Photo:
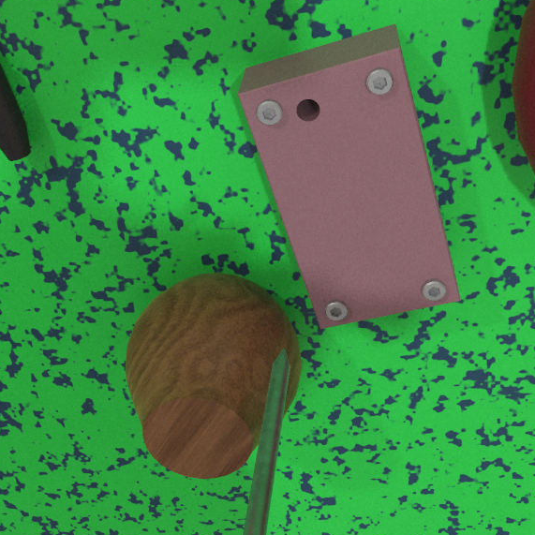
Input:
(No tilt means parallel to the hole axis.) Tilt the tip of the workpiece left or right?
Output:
Left

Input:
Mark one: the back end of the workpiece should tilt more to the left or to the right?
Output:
right

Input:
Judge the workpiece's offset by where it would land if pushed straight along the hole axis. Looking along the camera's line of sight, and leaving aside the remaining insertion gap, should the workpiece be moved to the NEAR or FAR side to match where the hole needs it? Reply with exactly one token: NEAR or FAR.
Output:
FAR
